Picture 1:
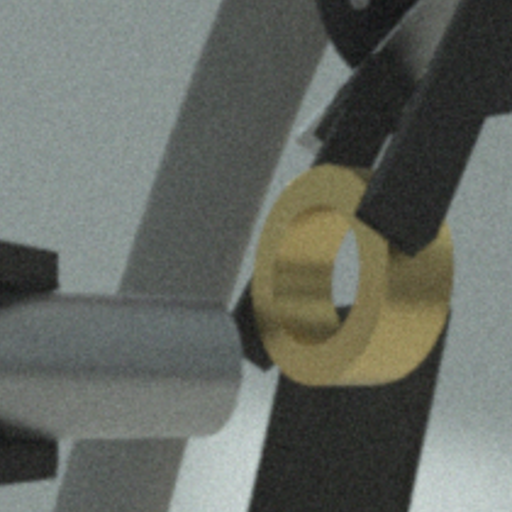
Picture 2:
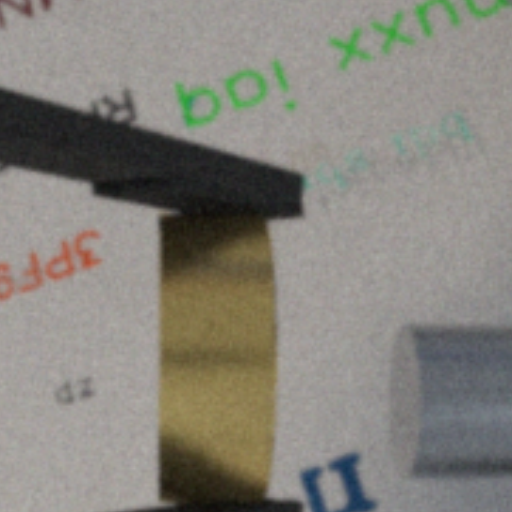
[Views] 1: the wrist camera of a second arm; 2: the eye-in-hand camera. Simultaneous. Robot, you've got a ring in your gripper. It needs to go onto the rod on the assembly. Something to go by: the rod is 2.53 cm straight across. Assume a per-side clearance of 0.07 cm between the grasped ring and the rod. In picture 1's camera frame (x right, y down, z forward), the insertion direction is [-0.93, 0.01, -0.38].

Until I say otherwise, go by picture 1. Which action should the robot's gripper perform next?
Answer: Shift the ring 18 mm toward the bottom of the picture and 2 mm toward the viewer. Then slide it straight on.
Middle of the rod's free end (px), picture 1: (204, 367)
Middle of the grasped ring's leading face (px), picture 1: (312, 276)
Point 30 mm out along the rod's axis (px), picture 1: (339, 368)
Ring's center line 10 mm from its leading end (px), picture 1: (355, 278)
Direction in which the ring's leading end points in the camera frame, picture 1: [-0.93, 0.01, -0.38]
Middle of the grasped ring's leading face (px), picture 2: (262, 358)
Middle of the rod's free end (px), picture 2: (403, 401)
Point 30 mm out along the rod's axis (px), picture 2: (216, 401)
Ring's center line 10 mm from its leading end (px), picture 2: (193, 358)
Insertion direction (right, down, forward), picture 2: [0.99, 0.00, 0.12]
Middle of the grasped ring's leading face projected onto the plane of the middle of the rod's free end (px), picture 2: (425, 359)
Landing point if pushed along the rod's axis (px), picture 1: (203, 270)
